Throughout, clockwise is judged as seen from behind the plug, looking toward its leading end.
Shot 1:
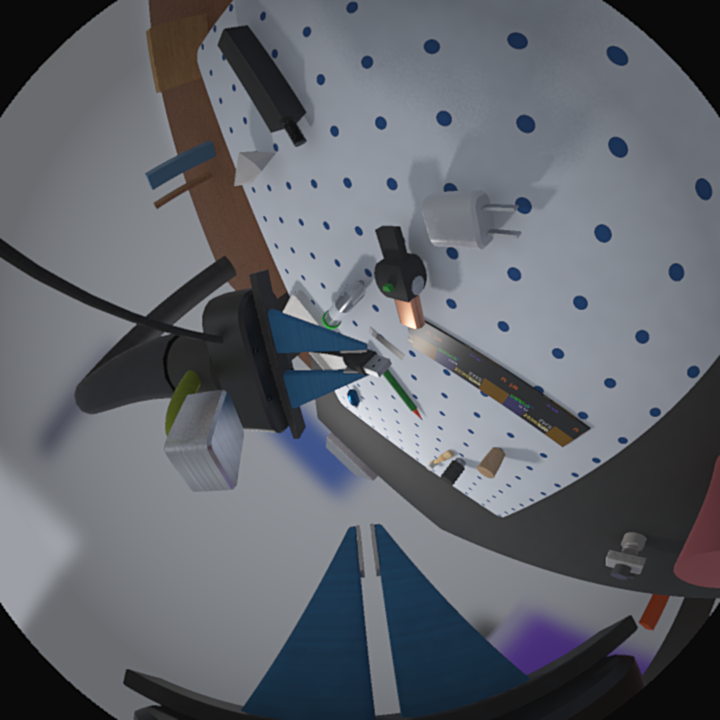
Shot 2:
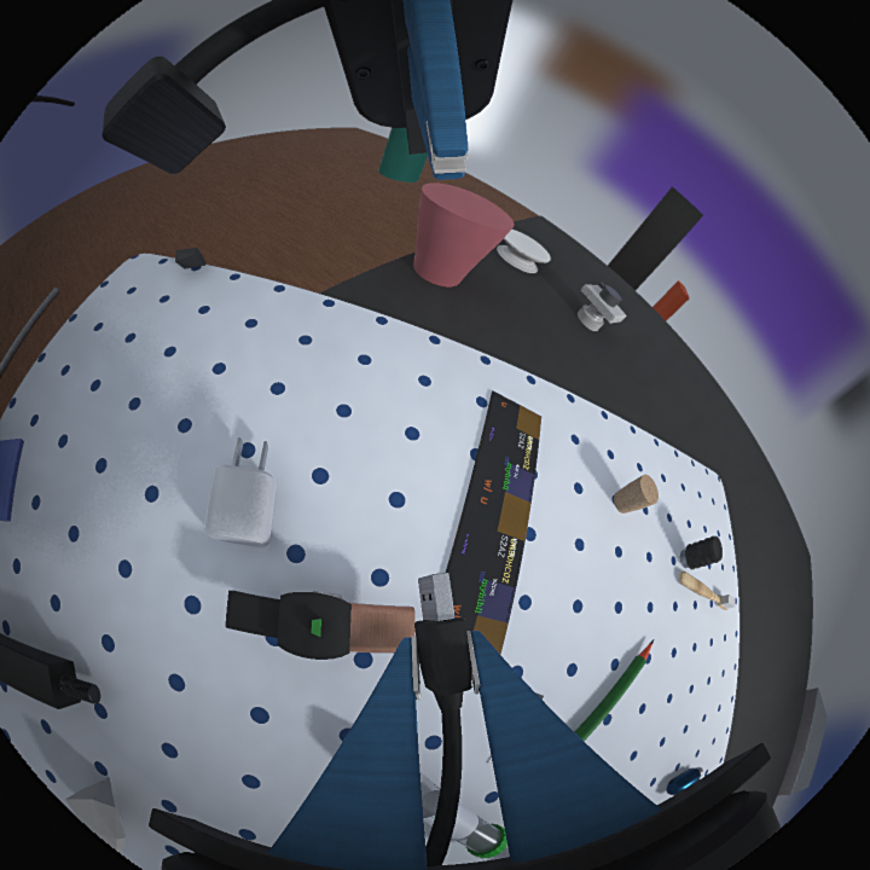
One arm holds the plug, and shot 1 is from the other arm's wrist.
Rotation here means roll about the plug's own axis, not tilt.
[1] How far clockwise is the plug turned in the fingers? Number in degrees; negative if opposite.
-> 20
